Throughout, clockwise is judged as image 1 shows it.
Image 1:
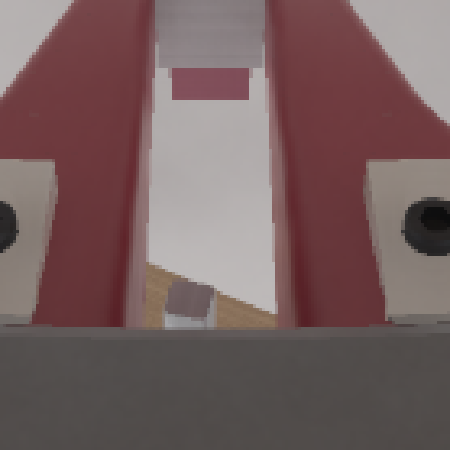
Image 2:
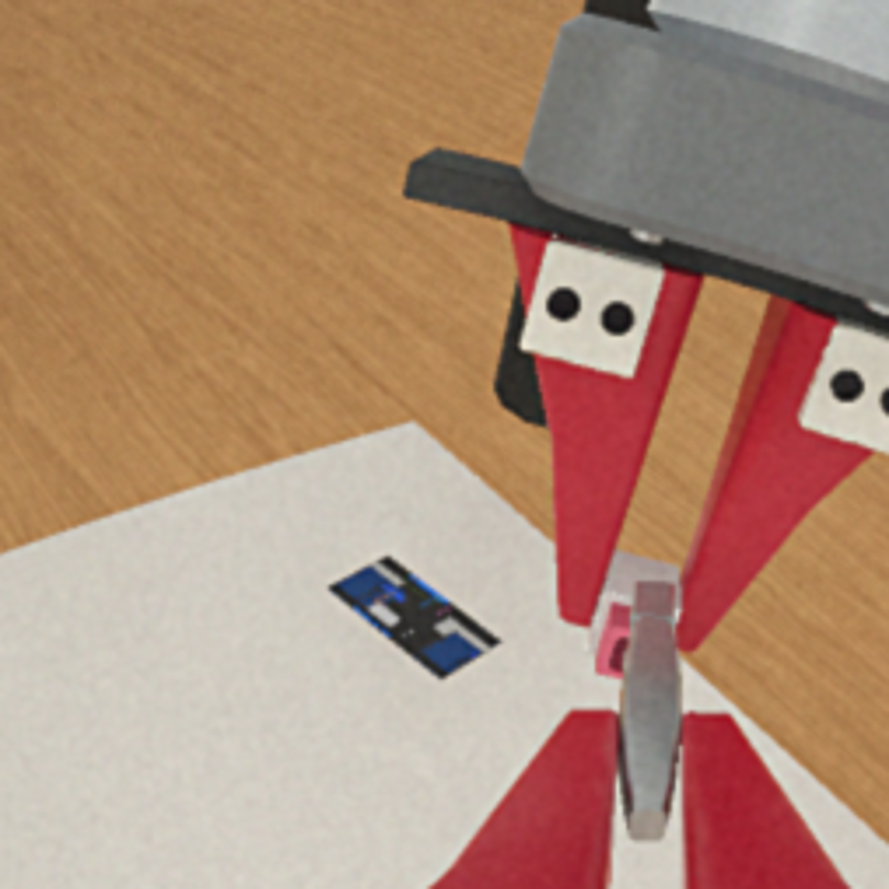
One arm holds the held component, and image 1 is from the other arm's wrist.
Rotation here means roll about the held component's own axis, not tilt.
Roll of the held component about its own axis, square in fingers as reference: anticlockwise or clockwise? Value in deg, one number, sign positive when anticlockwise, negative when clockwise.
3
